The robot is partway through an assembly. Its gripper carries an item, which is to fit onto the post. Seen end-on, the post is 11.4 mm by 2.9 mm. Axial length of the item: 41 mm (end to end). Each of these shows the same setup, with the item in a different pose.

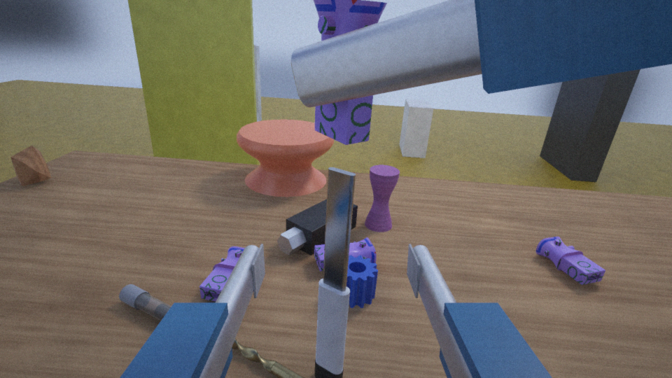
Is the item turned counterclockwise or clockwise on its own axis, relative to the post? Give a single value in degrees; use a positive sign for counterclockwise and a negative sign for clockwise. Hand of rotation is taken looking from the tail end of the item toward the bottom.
-21.7
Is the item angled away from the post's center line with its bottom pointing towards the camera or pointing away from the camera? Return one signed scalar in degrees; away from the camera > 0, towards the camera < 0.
0.0
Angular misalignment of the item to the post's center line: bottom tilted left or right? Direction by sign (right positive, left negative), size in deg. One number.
0.0

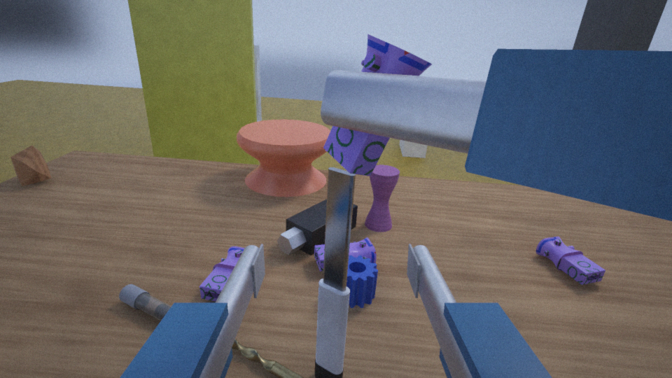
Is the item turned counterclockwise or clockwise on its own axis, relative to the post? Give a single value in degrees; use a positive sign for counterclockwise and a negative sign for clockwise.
-24.6
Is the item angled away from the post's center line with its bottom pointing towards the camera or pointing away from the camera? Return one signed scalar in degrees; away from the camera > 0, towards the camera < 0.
-2.2
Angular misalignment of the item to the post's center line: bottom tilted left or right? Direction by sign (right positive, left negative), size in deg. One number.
-20.2
